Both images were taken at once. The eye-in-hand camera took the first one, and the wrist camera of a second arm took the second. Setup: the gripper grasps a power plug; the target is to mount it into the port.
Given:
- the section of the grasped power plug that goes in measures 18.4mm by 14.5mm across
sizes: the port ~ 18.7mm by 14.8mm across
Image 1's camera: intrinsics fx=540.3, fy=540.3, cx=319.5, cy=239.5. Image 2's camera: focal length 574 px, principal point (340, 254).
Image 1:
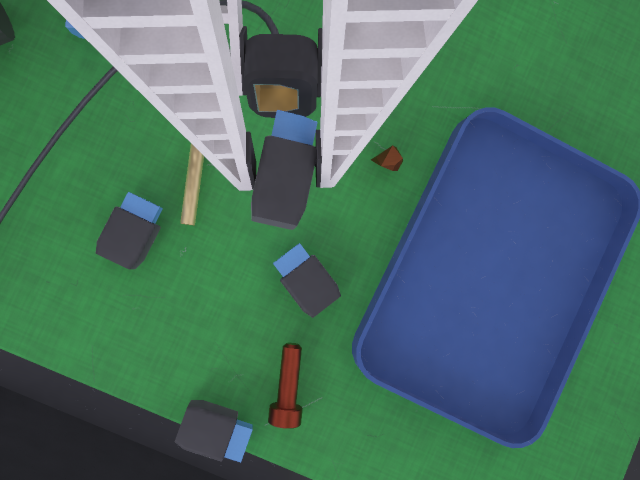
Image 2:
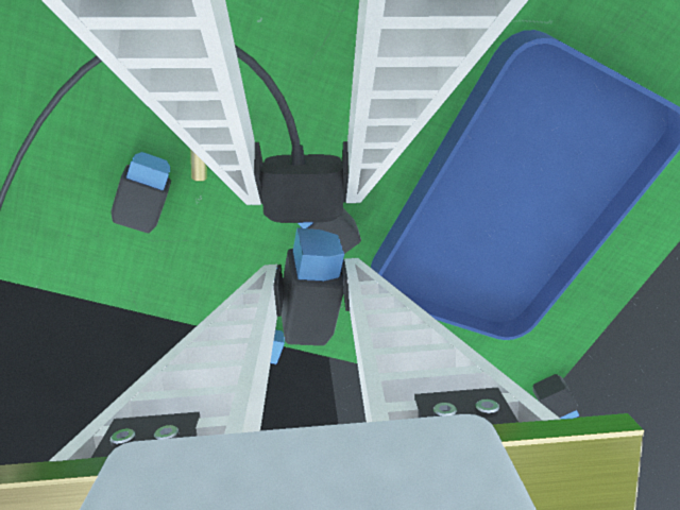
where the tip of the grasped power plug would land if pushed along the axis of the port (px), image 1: (296, 95)
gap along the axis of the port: 10.6 mm
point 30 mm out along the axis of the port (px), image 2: (301, 291)
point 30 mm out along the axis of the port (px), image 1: (274, 175)
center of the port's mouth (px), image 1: (277, 98)
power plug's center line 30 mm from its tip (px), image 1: (277, 203)
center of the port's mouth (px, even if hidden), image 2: (299, 210)

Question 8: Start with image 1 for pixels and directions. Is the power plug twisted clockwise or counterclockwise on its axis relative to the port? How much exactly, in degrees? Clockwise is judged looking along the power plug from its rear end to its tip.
clockwise, 8°
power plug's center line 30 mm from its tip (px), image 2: (306, 312)
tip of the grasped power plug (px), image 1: (295, 121)
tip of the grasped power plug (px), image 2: (320, 242)

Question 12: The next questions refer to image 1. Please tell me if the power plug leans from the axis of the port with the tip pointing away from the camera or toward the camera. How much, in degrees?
toward, 11°
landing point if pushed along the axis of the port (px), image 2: (320, 212)

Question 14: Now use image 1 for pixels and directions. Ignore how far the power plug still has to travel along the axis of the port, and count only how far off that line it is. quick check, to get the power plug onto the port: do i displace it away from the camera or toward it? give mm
away from the camera, 3.2 mm

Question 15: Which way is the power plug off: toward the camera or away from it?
Toward the camera, 3.2 mm.

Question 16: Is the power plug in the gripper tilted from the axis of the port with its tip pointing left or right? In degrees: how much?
right, 10°

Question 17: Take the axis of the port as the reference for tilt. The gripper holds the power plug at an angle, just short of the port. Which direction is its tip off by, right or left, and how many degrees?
Right, 10 degrees
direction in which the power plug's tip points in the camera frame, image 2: [0.19, -0.84, -0.50]

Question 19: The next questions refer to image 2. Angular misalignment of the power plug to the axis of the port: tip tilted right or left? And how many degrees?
right, 11°

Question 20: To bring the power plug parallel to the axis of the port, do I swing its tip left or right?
left
